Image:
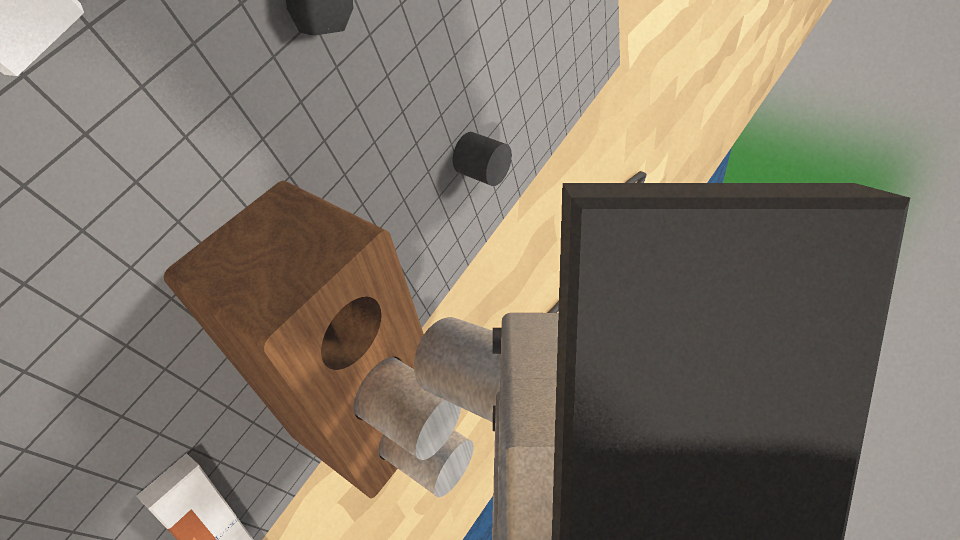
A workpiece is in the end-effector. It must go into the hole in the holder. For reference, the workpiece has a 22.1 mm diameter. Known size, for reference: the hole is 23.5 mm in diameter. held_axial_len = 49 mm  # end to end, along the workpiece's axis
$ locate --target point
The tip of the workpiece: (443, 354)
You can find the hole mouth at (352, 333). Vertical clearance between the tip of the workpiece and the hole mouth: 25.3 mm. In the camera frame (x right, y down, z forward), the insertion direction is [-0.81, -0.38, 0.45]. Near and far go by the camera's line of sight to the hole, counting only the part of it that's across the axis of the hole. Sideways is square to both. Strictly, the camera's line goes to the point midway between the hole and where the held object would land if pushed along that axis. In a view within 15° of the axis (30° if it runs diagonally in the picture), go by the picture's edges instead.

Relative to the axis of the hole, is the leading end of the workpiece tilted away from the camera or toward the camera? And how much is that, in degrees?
away, 15°

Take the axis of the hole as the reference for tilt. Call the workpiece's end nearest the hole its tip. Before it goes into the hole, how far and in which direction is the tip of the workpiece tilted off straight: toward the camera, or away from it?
15° away from the camera

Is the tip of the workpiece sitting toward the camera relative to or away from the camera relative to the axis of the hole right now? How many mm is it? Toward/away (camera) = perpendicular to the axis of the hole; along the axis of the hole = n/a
away, 6.9 mm

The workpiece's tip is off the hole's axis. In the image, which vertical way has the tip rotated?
Down

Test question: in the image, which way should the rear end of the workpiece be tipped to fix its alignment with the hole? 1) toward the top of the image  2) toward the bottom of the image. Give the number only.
2
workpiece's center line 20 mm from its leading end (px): (496, 376)
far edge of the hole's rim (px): (371, 344)
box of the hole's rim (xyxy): [321, 296, 381, 369]
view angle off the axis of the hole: 55°
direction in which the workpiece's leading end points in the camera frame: [-0.75, -0.18, 0.64]
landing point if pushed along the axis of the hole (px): (378, 317)
